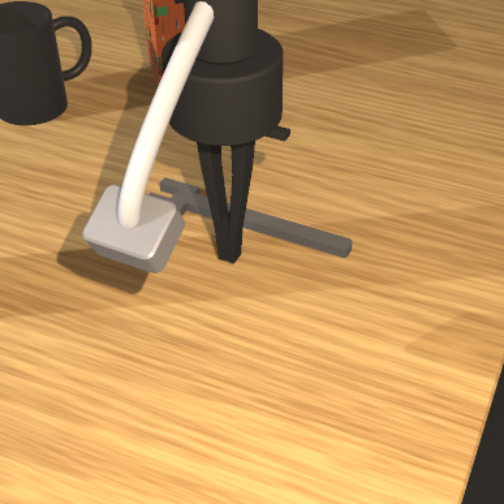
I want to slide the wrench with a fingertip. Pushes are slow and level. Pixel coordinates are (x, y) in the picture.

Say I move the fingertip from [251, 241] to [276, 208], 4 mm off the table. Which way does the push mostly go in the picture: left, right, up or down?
up

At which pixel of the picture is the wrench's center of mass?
[240, 216]

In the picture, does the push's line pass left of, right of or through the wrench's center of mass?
Right of it

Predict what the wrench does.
It slides, and turns counterclockwise by about 25° (seen from above).
